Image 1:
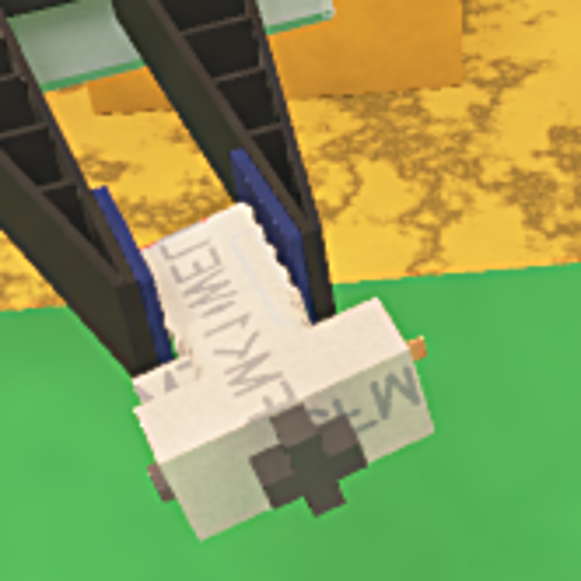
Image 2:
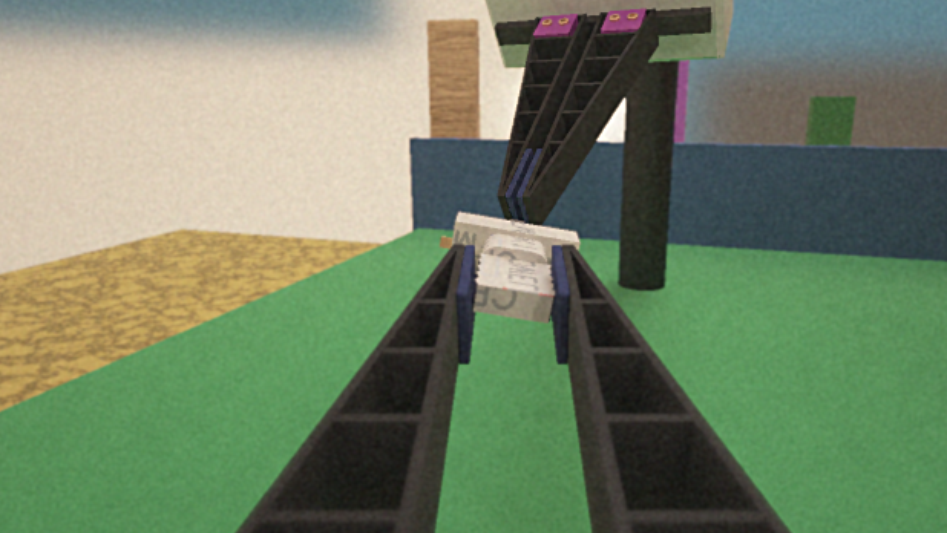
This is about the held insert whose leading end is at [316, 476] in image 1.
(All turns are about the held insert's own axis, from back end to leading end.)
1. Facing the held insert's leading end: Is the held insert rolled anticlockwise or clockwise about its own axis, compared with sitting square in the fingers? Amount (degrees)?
anticlockwise, 10°
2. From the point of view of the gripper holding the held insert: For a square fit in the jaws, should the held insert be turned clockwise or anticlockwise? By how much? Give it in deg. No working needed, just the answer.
anticlockwise, 10°
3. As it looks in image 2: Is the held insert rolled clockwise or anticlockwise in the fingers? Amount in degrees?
clockwise, 10°
